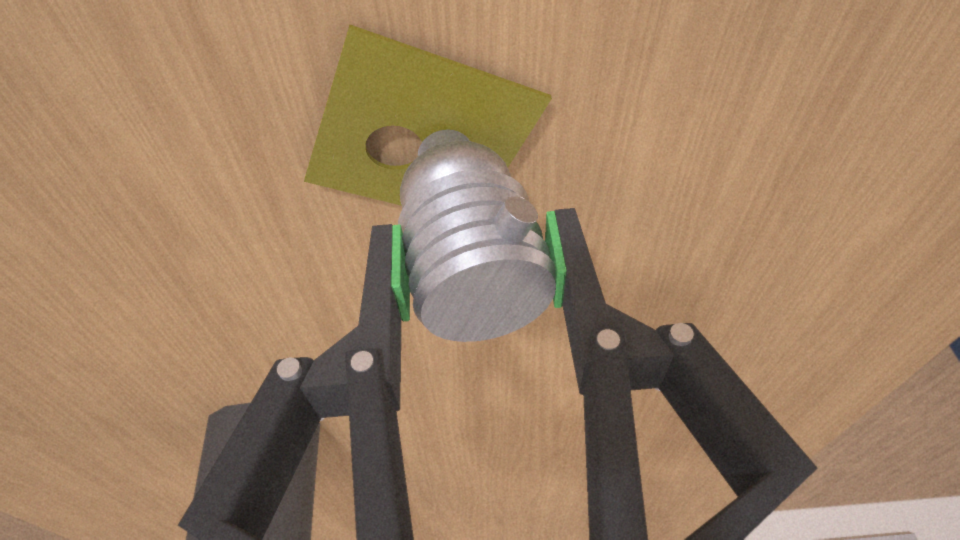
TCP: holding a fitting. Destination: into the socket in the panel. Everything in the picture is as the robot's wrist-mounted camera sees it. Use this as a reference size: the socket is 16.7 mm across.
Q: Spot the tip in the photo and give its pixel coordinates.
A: (444, 150)

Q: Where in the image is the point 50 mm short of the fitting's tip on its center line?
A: (484, 286)

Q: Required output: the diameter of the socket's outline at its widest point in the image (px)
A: 58 px

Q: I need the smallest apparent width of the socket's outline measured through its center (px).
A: 44 px

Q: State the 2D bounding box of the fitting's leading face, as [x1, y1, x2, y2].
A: [418, 129, 469, 170]

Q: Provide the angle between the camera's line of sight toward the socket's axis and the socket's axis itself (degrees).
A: 41°

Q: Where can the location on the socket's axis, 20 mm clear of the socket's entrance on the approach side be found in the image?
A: (393, 198)

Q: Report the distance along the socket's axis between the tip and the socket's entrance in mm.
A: 2 mm

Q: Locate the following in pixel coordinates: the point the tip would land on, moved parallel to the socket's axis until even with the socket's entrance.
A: (444, 147)

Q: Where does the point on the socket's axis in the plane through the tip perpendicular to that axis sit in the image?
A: (394, 152)

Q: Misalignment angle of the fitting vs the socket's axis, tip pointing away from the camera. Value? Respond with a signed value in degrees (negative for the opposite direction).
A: 1

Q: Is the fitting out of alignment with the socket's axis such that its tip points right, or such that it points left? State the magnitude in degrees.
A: left, 9°

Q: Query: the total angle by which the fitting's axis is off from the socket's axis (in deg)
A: 9°
